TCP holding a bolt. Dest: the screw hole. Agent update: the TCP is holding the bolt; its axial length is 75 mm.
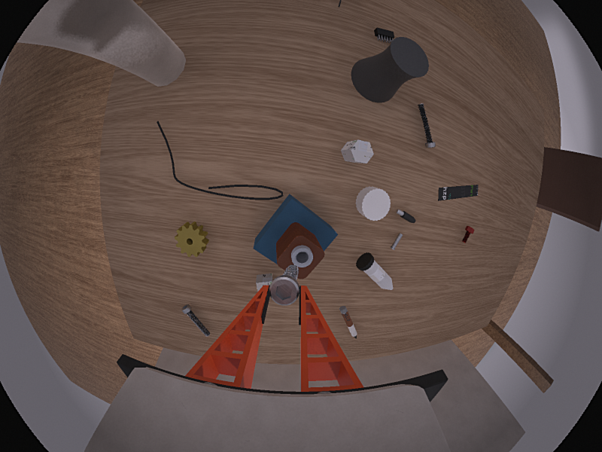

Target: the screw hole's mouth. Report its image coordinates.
(302, 258)
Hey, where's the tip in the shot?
(292, 270)
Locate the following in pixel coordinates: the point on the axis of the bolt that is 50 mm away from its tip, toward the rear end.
(287, 282)
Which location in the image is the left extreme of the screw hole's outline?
(296, 259)
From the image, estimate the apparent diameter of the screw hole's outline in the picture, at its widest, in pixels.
13 px
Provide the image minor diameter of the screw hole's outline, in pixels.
11 px
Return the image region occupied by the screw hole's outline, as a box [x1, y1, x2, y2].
[296, 252, 308, 263]
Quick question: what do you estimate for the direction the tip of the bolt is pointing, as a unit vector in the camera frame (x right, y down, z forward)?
[0.03, 0.03, 1.00]
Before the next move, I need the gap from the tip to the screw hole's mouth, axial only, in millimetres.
22.1 mm
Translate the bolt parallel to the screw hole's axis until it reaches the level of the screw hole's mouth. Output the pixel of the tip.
(290, 260)
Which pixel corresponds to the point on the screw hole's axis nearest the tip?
(305, 268)
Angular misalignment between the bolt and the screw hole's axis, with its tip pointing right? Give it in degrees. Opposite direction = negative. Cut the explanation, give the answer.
+5
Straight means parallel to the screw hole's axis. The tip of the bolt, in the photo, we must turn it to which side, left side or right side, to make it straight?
left
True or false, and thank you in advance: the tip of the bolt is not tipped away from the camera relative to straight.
False
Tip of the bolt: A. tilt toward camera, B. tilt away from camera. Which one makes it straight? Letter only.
A
